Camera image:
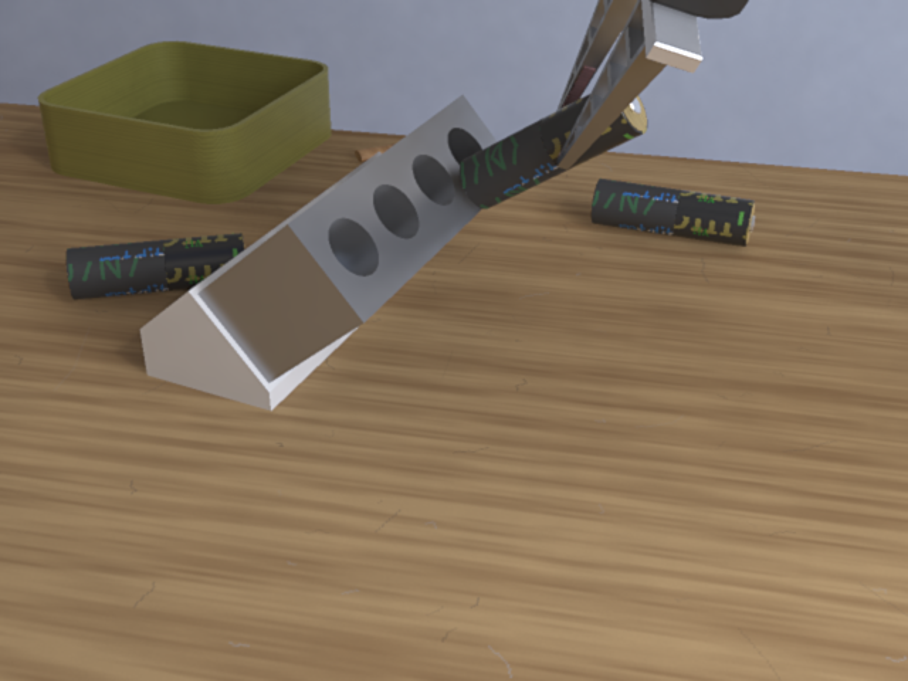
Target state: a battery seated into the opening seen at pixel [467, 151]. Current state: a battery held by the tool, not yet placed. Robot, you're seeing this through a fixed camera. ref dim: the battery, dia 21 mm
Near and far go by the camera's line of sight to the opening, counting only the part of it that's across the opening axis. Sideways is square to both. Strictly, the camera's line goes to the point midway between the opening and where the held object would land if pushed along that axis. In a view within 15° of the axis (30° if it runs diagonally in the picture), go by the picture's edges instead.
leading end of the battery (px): (476, 184)
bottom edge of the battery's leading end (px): (489, 208)
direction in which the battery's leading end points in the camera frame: [-0.77, 0.31, 0.56]
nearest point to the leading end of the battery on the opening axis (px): (472, 148)
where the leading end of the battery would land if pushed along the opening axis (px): (471, 187)
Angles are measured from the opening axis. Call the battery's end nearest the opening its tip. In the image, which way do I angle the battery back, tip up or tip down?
Tip down
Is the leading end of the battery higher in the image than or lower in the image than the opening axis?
lower
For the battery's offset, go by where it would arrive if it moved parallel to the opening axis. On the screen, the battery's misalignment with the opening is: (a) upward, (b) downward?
(b) downward
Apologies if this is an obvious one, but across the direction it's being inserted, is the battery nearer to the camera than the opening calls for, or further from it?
nearer
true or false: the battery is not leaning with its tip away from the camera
true
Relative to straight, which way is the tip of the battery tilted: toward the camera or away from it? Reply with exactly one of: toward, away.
toward
